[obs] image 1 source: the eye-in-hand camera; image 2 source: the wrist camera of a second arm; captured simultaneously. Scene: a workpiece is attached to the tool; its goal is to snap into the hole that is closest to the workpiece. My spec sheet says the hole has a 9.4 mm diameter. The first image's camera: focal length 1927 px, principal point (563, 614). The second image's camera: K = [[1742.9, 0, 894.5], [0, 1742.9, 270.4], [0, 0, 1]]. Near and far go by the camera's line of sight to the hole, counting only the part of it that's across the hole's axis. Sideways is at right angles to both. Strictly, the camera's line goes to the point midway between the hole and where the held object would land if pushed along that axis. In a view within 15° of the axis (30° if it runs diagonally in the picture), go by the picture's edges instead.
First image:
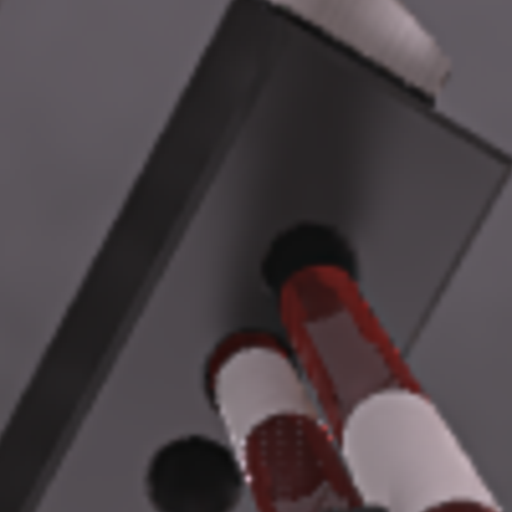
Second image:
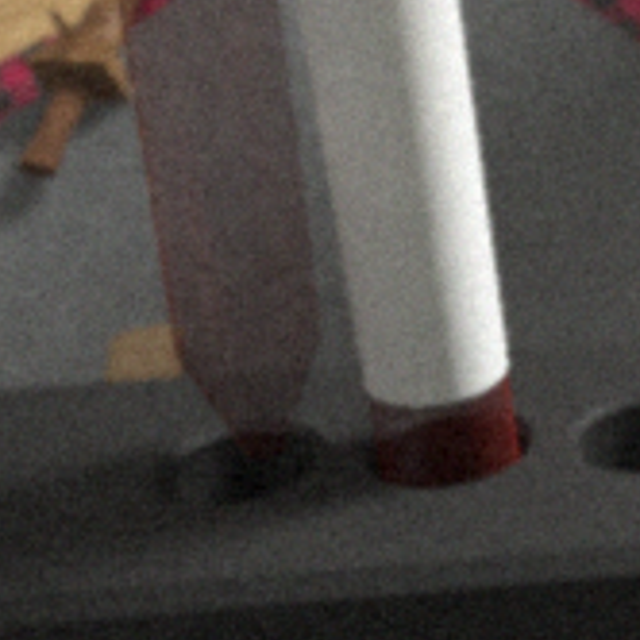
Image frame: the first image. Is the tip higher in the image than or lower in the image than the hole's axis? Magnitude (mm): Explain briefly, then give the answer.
Tip at (310, 287), hole at (311, 271)
Gap along the axis ≈ 0.2 mm
Pushed straight in, it lands at (310, 287)
Its miss has a component of 16.0 px toward the bottom of the picture
Scale that way ≈ 9.78 px/mm
Offset = 16.0 / 9.78 = 1.6 mm
Answer: lower, 1.6 mm

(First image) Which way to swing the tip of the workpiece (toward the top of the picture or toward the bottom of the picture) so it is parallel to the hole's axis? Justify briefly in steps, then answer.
Tip at (310, 287)
50 mm back along its center line: (395, 442)
If it were straight, that would be at (395, 412)
The difference has a component of 30.1 px toward the bottom of the picture
At about 12.3 px/mm, that's 30.1 / 12.3 = 2.4 mm
Its rear end leans asin(2.4 / 50) = 3° that way, so its tip points toward the top of the picture
Answer: down

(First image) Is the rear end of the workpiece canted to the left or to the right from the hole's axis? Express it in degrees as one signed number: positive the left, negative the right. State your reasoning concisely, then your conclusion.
Tip at (310, 287)
50 mm back along its center line: (395, 442)
If it were straight, that would be at (395, 412)
The difference has a component of 1.5 px to the left
At about 12.58 px/mm, that's 1.5 / 12.58 = 0.1 mm
Its rear end leans asin(0.1 / 50) = 0° that way
Answer: 0
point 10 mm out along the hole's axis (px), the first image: (324, 290)
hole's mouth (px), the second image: (238, 462)
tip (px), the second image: (265, 451)
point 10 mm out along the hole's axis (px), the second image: (206, 312)
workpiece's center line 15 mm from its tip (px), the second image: (231, 220)
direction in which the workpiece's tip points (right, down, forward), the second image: [-0.01, 0.92, 0.38]
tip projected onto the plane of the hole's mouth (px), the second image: (266, 453)
